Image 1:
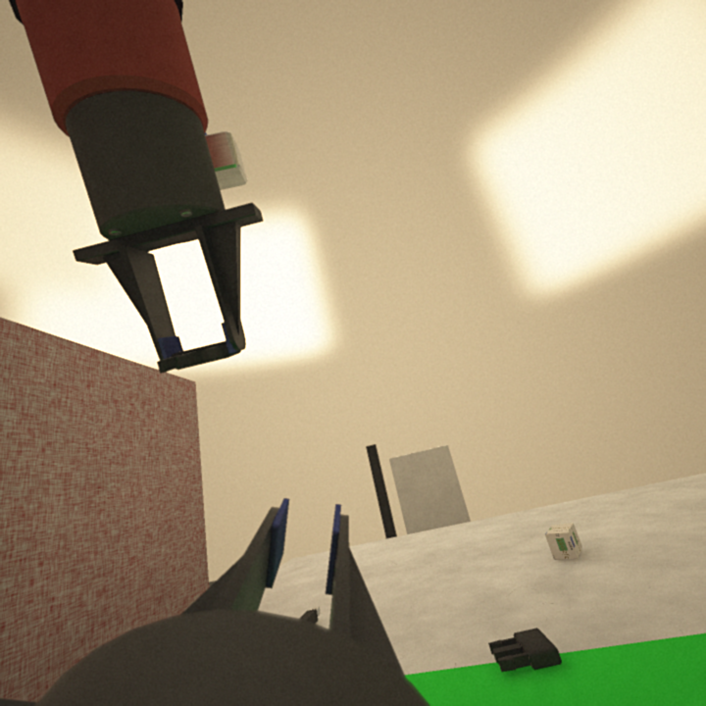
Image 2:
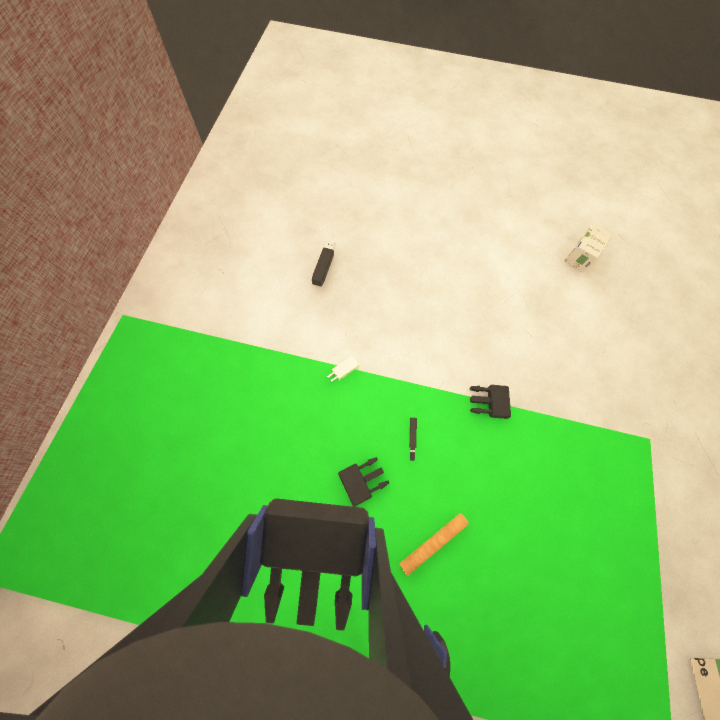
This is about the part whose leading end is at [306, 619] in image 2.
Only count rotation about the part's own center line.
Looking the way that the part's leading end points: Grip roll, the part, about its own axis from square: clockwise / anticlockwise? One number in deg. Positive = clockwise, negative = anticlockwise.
-1
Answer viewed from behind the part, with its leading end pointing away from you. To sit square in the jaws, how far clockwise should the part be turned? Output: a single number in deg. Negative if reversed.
1
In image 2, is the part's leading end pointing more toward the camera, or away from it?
away
